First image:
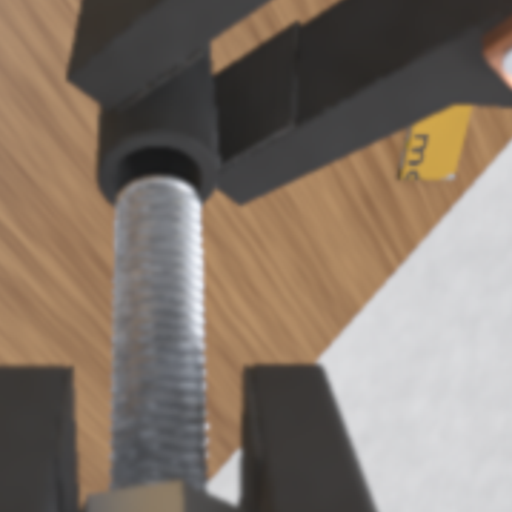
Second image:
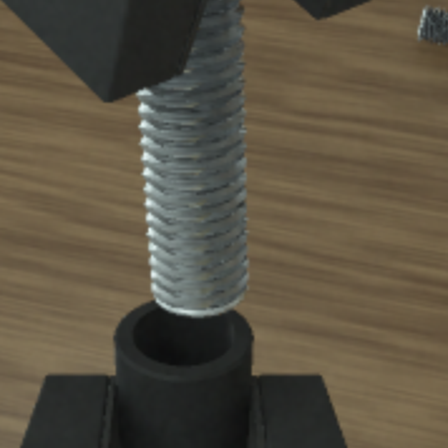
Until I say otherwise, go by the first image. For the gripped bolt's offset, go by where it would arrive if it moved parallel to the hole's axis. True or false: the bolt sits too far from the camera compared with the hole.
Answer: False
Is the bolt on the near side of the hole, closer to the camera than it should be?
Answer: Yes
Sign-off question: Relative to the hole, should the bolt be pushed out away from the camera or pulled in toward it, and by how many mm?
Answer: Out away from the camera, 2.4 mm
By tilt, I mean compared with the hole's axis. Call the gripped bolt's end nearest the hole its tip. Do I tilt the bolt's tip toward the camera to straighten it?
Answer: No.
